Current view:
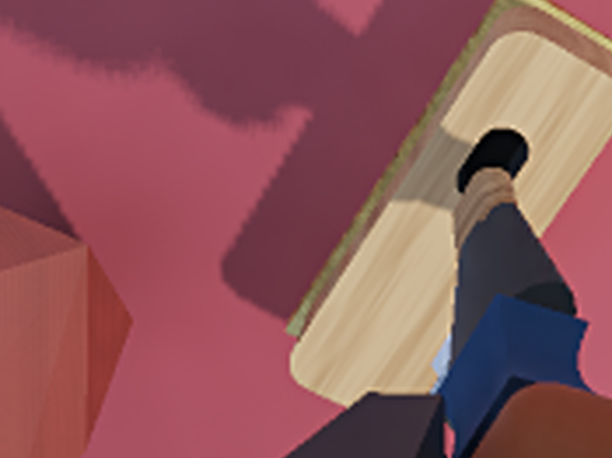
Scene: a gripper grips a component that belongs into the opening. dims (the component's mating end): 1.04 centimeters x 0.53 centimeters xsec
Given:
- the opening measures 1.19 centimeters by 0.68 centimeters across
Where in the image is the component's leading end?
x=481, y=198
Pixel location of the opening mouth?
x=492, y=166
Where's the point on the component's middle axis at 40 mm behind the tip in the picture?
x=521, y=429
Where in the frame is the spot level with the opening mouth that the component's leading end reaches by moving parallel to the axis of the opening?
x=483, y=187
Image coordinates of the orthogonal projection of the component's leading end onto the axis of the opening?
x=490, y=177
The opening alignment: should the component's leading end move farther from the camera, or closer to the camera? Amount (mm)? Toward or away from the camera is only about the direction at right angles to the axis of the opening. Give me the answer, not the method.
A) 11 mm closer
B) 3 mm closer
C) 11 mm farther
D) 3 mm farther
B
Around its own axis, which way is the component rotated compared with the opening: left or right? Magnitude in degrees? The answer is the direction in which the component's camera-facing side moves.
Left, 3°
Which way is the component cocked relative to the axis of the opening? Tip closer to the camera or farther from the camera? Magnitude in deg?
Closer, 5°
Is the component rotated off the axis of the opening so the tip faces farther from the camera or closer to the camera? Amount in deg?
Closer, 5°
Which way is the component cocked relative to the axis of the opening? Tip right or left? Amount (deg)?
Left, 10°
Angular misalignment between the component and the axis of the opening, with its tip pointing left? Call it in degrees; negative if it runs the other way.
+10
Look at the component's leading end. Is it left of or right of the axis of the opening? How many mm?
Left, 1 mm
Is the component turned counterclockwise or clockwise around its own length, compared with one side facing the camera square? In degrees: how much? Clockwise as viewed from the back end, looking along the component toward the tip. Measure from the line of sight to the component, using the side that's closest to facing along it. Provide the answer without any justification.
Clockwise, 35°
